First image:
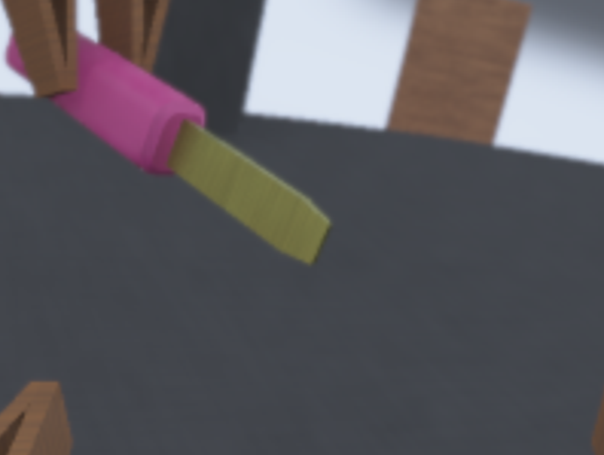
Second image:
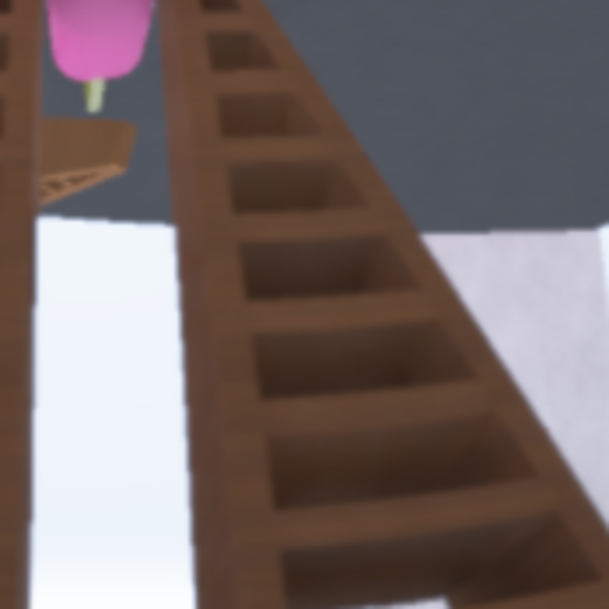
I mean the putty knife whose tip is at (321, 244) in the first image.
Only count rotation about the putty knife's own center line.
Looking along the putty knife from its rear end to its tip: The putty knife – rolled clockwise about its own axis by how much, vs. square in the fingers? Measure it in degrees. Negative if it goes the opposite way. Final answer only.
-8
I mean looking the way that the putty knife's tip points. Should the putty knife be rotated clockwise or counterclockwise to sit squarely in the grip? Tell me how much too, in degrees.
Clockwise, 8°
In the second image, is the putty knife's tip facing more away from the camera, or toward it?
Away
